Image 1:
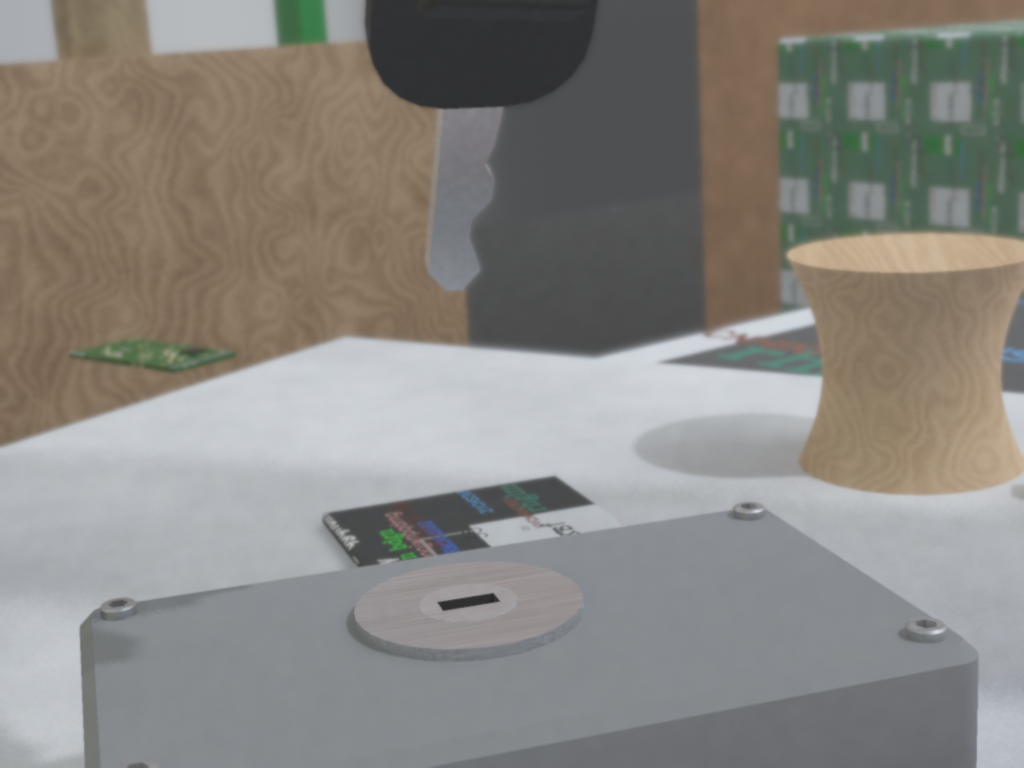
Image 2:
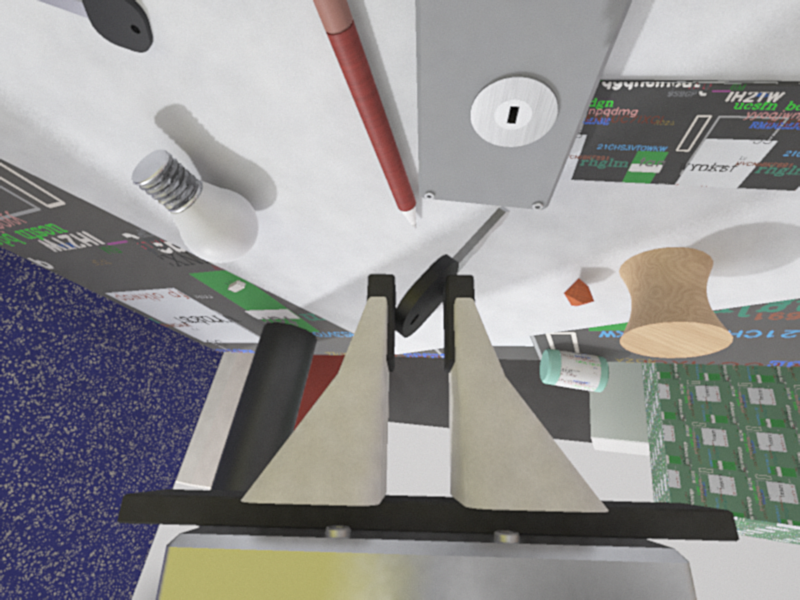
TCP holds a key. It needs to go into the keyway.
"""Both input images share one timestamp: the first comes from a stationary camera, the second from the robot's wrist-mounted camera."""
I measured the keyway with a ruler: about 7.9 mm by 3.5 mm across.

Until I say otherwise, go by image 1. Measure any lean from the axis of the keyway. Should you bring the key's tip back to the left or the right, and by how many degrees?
The right, 7°
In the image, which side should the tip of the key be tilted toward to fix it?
Right
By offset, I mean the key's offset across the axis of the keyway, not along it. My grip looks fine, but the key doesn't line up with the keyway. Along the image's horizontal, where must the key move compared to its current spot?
To the left of it.
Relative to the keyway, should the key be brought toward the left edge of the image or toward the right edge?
It should be brought toward the left edge.
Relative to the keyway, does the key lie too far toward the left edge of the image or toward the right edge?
It lies too far toward the right edge.
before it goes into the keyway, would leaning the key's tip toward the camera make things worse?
no
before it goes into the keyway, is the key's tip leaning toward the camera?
no
